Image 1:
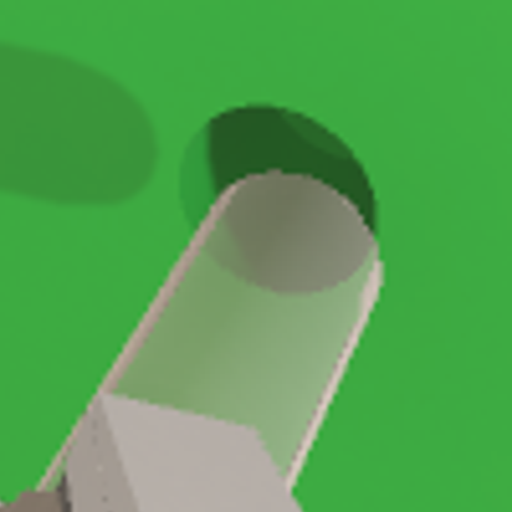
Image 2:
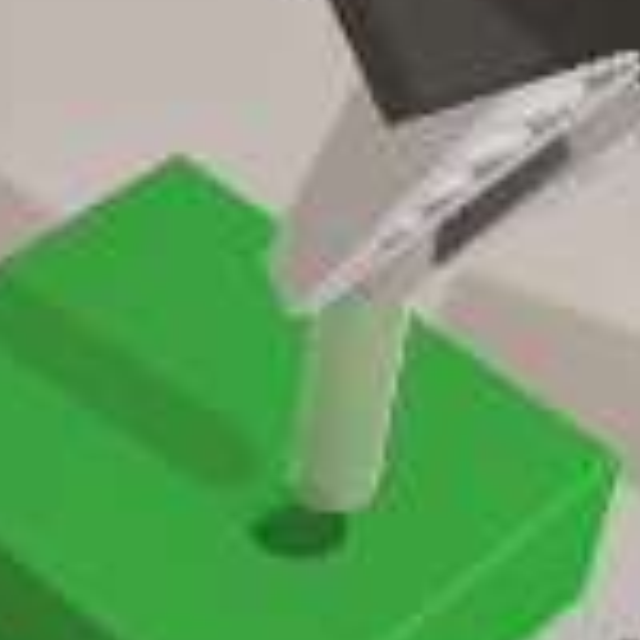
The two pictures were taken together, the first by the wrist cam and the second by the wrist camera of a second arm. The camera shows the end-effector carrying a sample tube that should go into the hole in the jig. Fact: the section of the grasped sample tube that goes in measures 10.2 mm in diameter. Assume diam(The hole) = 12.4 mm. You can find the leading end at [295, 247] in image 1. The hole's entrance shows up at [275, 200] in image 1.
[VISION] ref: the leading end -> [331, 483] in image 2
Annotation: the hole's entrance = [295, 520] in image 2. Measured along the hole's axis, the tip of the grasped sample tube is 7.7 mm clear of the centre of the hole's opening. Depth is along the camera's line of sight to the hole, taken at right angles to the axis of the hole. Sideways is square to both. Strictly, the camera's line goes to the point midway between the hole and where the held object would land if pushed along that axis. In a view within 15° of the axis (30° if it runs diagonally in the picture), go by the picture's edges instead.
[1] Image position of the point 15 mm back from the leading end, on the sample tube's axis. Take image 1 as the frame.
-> [225, 380]
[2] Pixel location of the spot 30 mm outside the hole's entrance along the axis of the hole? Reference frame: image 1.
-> [117, 457]
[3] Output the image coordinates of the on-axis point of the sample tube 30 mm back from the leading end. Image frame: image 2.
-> [364, 298]
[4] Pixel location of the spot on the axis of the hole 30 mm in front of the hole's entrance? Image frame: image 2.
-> [325, 337]
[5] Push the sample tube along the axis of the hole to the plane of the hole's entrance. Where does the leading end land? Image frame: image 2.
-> [323, 528]
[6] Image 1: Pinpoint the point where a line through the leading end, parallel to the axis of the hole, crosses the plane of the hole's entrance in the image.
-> [328, 191]
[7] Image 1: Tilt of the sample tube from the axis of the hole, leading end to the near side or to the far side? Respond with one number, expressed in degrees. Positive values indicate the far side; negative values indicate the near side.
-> -0.4
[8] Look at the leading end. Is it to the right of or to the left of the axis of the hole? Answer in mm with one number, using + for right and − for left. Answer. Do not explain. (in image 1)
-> 2
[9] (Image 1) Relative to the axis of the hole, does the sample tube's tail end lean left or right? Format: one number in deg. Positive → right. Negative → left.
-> 0.9
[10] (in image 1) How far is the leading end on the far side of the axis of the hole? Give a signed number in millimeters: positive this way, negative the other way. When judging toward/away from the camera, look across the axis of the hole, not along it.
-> -3
